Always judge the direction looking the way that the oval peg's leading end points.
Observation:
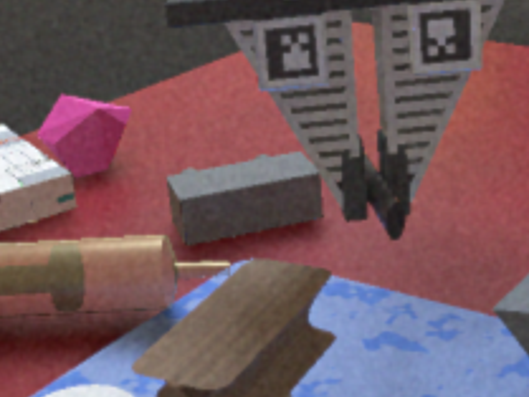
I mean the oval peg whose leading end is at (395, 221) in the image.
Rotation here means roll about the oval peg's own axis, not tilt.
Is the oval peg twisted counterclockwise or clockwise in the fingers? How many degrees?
Counterclockwise, 7 degrees

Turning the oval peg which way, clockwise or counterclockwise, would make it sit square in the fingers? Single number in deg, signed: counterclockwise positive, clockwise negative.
-7
